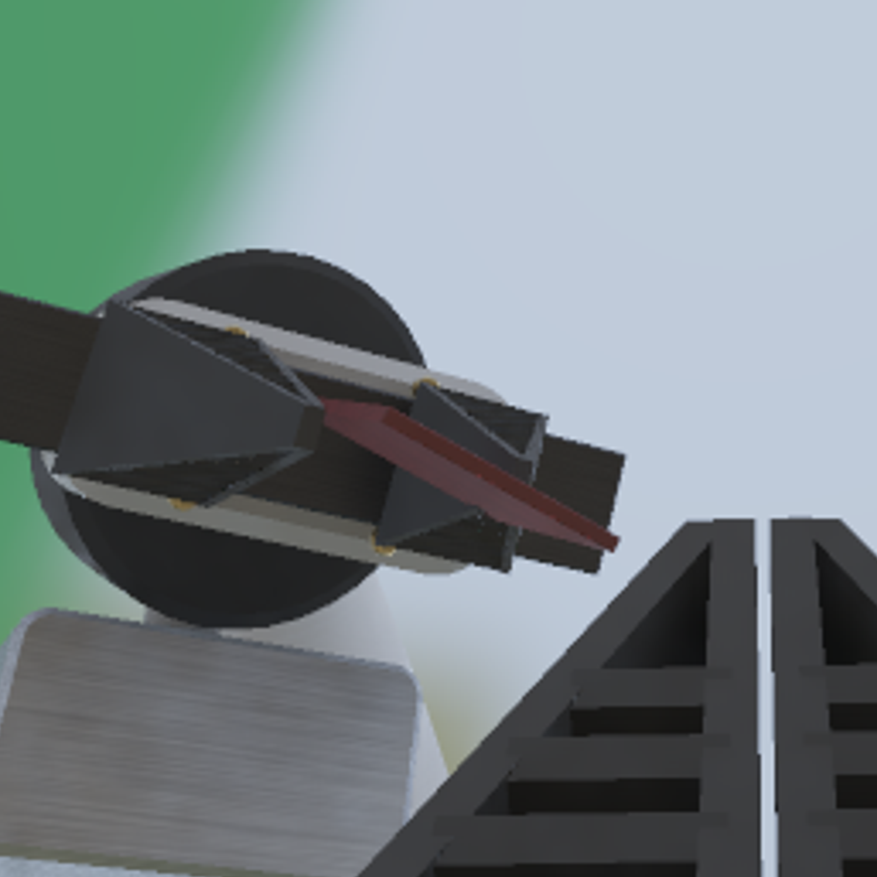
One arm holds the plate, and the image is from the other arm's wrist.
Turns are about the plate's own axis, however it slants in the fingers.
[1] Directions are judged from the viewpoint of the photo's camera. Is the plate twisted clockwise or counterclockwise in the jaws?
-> clockwise

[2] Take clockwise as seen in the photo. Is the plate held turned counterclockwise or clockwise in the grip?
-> clockwise

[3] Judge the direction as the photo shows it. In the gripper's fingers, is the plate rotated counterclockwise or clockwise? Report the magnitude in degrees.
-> 14° clockwise
